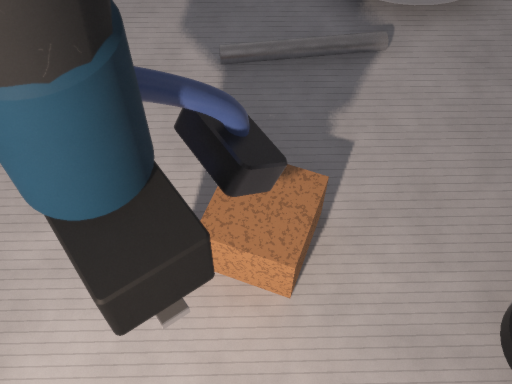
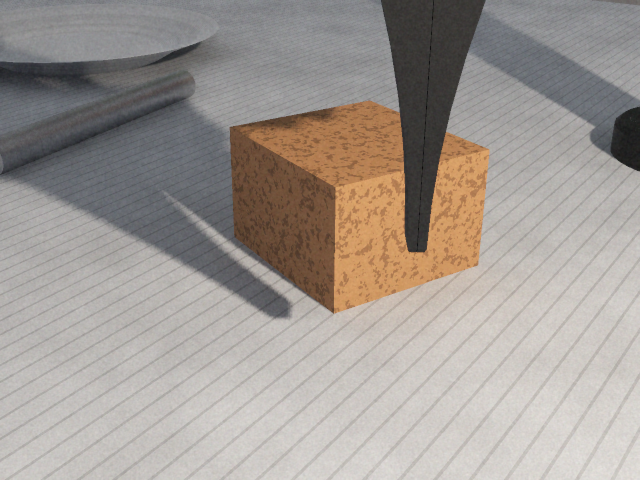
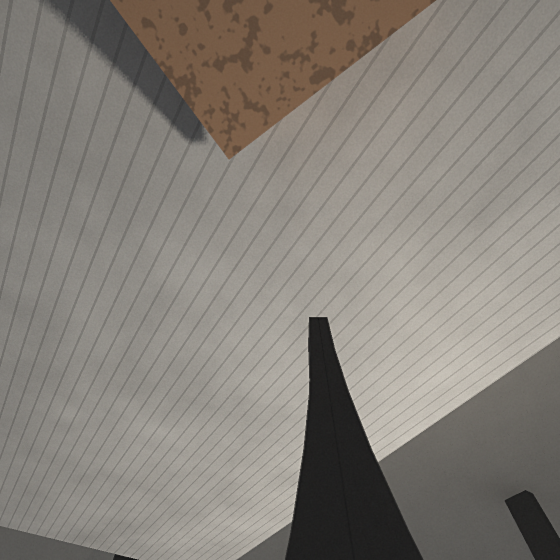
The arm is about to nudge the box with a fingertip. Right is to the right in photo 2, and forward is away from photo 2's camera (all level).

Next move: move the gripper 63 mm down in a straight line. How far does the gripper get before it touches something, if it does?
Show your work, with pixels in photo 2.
Path of the gripper's tip: (415, 245) to (404, 409)
Height above the table: 57 mm to -6 mm
After 57 mm, a finger hits the table at (411, 387).
Answer: About 57 mm
